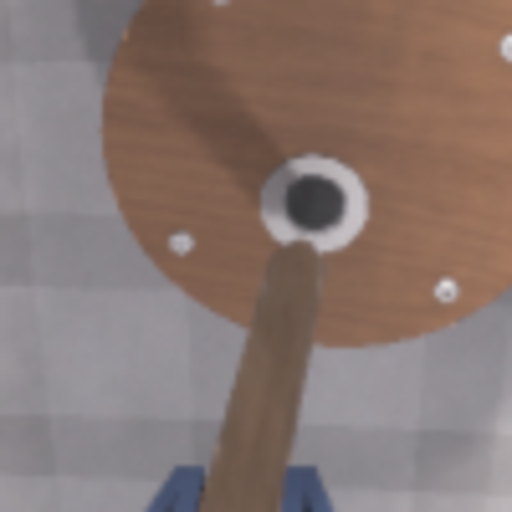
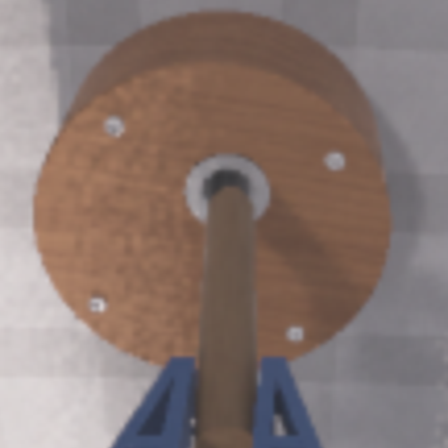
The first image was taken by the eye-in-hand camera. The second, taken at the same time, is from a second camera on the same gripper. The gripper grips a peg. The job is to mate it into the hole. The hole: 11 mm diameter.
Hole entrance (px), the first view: (313, 205)
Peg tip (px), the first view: (300, 253)
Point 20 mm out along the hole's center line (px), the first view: (307, 255)
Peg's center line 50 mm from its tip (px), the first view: (263, 410)
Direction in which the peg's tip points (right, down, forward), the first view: [0.07, -0.65, 0.76]
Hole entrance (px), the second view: (227, 192)
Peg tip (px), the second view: (231, 197)
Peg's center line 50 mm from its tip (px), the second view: (227, 332)
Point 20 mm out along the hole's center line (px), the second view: (221, 236)
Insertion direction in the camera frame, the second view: [-0.01, -0.66, 0.75]
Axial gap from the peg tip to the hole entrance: 10.5 mm
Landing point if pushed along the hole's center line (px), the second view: (234, 175)
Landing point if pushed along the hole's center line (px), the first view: (304, 227)
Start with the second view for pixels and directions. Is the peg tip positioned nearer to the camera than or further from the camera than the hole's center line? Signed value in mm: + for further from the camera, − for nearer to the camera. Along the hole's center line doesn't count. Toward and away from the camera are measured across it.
-4.5
